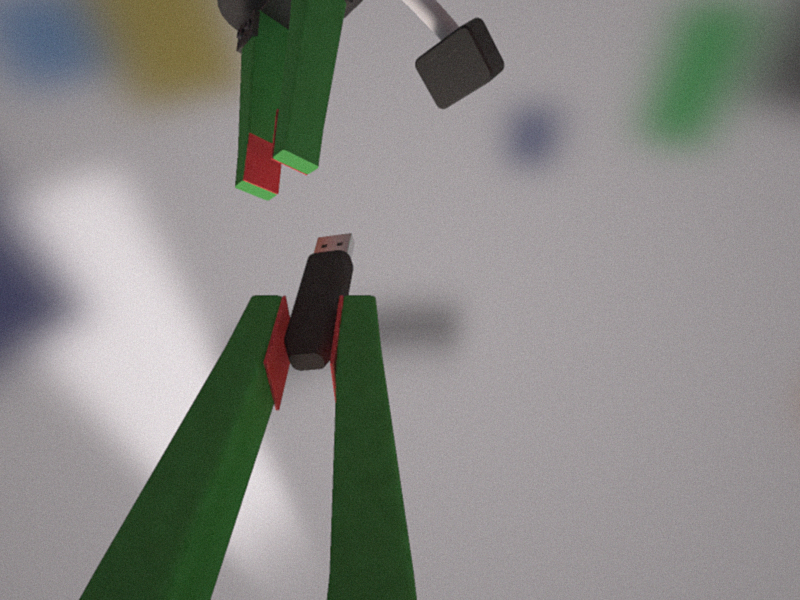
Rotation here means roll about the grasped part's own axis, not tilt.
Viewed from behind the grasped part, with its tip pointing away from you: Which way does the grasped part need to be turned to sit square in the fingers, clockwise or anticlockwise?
clockwise
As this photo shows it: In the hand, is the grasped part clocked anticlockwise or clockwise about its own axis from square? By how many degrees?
11° anticlockwise
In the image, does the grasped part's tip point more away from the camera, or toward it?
away
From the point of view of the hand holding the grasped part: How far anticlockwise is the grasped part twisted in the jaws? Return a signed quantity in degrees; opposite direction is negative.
11
